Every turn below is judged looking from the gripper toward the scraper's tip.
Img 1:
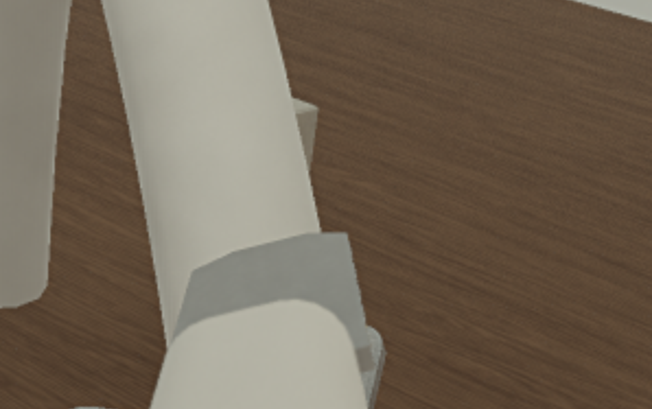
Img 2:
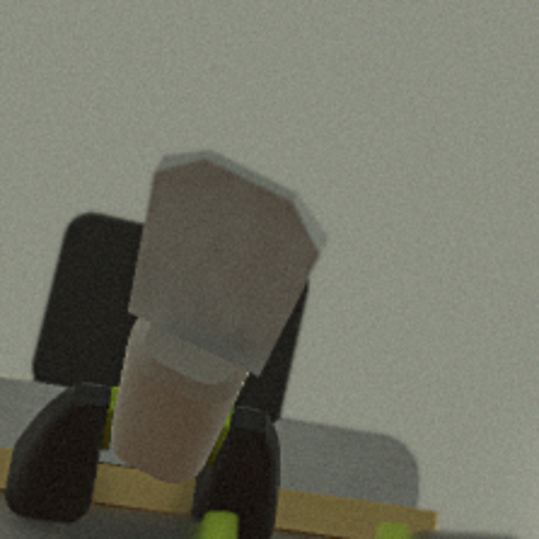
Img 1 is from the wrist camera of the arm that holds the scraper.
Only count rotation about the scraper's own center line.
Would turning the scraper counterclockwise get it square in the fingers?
No
